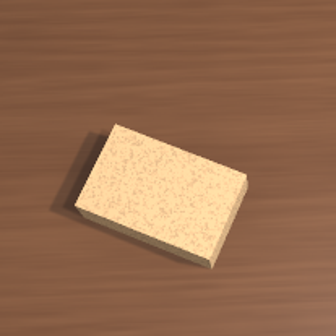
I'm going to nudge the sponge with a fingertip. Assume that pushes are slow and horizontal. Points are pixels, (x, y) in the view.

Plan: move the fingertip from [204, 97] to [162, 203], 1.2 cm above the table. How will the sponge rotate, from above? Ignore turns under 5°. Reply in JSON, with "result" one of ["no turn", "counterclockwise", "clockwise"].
{"result": "no turn"}
